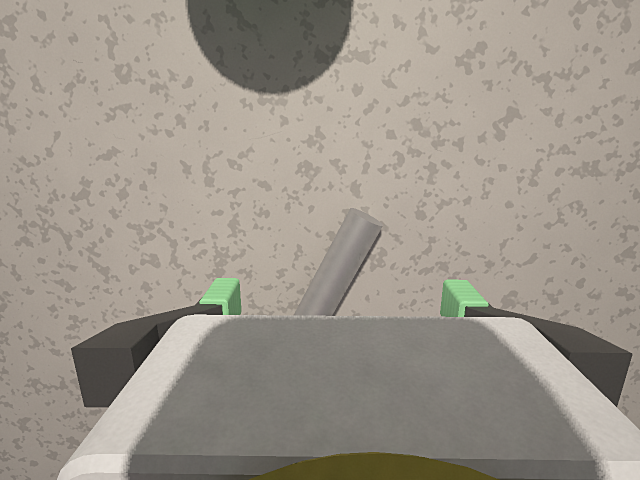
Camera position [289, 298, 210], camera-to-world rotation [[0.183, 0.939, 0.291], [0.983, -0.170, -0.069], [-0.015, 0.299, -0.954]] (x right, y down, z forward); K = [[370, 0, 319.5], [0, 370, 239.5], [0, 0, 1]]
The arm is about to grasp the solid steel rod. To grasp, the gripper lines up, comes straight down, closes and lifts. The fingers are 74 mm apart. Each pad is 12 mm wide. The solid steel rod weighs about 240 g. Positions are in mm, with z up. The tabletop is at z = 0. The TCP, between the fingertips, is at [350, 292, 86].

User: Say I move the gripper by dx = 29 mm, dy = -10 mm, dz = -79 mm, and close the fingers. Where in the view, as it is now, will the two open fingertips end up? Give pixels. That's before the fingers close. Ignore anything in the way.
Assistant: [266, 283] and [389, 284]

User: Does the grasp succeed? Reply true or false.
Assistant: true
